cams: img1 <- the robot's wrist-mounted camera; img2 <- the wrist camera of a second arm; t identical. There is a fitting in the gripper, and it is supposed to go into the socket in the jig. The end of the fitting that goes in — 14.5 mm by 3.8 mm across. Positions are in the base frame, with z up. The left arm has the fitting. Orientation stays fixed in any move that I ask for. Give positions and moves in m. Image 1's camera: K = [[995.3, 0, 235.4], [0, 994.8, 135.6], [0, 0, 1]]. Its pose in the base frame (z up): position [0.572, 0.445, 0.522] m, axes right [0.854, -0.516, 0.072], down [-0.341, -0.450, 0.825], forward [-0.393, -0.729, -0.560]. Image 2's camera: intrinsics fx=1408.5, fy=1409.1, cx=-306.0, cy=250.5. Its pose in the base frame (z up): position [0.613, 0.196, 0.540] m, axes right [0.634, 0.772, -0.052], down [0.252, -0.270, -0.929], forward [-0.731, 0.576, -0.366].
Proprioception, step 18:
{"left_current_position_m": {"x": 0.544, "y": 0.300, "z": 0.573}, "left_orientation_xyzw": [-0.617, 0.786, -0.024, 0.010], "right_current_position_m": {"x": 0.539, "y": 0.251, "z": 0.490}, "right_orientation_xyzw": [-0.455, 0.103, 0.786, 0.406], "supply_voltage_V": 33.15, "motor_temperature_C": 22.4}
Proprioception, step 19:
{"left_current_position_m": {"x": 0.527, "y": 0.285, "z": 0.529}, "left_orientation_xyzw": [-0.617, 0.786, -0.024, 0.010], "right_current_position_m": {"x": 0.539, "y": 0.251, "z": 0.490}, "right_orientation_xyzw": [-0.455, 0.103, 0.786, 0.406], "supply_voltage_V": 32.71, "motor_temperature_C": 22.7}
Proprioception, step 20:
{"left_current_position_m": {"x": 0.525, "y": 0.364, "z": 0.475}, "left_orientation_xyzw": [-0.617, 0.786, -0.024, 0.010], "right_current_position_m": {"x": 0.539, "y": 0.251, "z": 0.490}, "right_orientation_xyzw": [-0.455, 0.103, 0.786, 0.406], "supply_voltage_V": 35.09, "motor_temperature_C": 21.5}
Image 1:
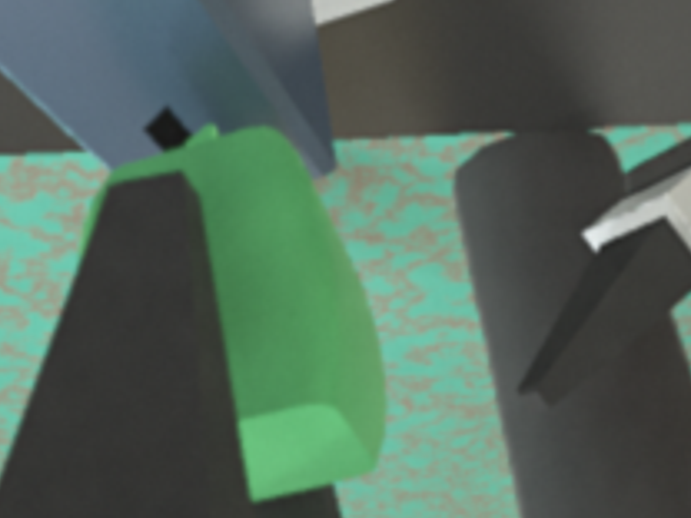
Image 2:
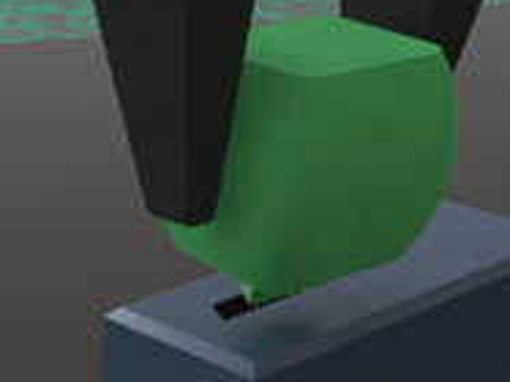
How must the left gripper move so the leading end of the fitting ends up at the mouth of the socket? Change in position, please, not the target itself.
{"x": -0.004, "y": 0.000, "z": -0.003}
